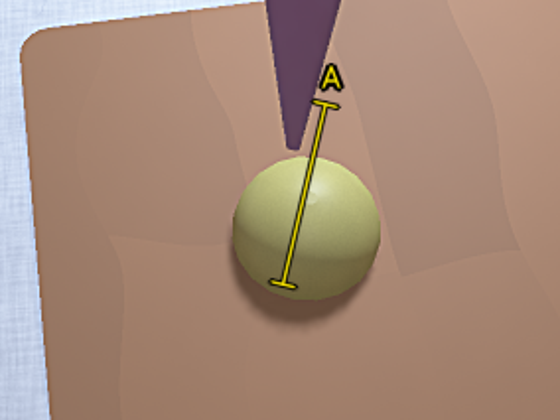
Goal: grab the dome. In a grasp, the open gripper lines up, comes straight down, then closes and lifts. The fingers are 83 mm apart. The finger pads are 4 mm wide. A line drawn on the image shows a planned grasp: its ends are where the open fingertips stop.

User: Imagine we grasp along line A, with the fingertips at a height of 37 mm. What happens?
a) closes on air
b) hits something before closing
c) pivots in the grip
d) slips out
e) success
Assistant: a
